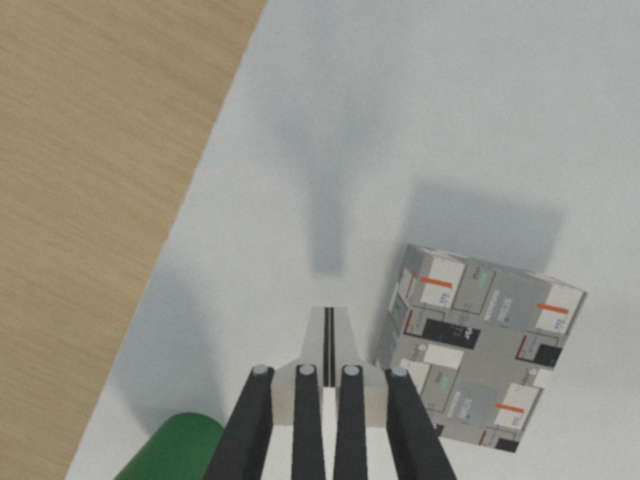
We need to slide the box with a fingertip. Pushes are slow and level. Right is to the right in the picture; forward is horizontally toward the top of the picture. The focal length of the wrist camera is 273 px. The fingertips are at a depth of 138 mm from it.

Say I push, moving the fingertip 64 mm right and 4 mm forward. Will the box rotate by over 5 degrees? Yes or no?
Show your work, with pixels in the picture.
The push goes from (329, 320) to (458, 314).
In the picture, it goes mostly right.
The center of mass is at (460, 346). Projected to the push's height, it's at (466, 353).
The push's line passes above the center of mass.
Pushing right, above the center of mass, turns it clockwise.
Answer: Yes
